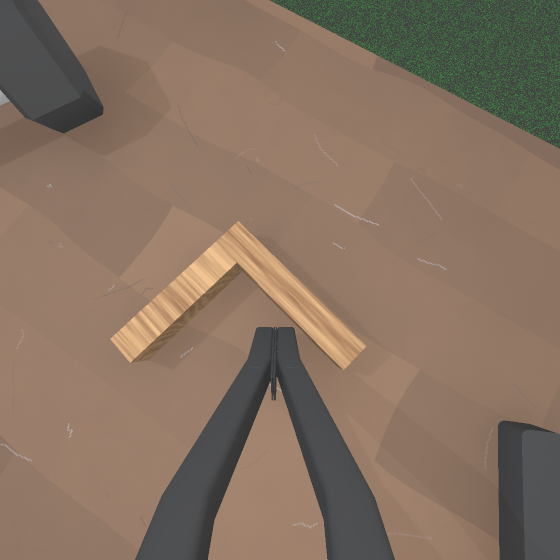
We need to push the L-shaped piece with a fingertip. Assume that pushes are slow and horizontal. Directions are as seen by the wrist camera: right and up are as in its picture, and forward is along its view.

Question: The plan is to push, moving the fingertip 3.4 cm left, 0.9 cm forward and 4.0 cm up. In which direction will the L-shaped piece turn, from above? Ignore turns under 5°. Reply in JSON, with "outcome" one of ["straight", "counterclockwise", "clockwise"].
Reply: {"outcome": "straight"}
